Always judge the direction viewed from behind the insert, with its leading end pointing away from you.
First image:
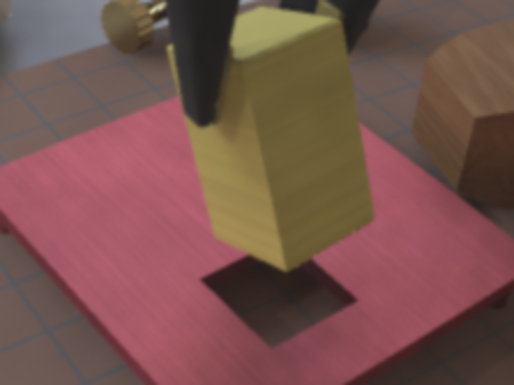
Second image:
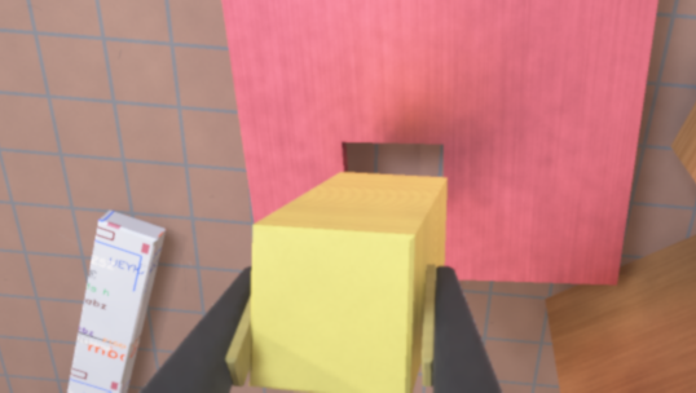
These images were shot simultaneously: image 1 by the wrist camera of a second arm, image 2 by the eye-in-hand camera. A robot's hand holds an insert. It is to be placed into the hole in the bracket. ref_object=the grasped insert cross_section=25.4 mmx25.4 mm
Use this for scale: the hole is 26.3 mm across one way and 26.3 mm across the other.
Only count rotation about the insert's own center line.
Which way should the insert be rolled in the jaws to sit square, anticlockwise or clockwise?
anticlockwise
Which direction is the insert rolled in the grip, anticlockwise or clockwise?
clockwise
